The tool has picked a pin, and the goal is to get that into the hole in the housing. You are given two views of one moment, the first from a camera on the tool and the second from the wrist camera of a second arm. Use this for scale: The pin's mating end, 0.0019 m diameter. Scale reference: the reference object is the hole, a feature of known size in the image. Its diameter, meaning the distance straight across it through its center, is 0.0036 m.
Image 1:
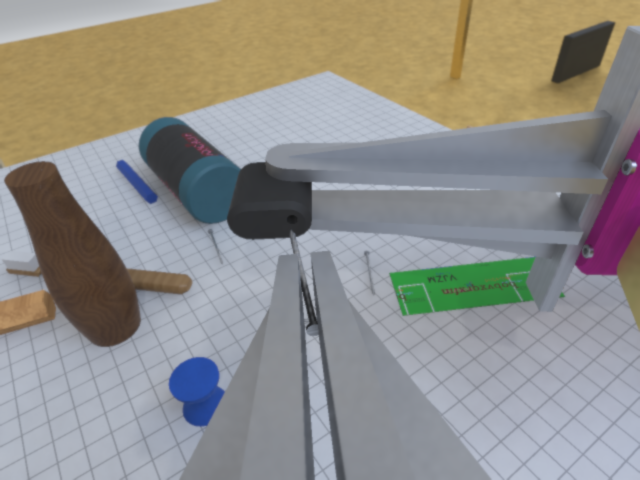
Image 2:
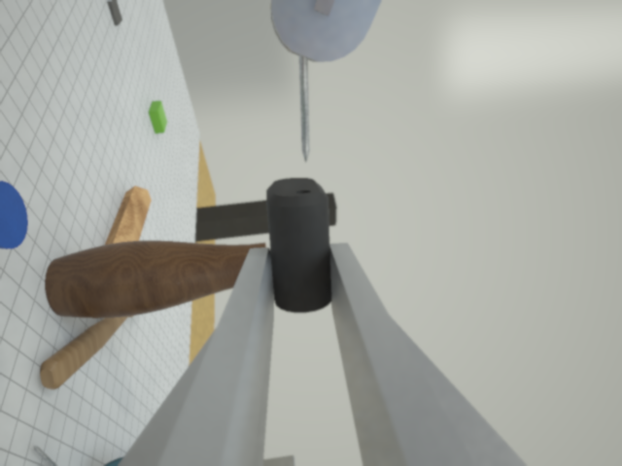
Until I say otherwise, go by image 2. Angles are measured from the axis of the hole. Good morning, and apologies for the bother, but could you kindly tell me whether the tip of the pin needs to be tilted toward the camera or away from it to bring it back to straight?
Toward
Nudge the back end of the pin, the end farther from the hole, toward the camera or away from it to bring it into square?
Away from it
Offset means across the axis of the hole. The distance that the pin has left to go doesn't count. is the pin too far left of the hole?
no
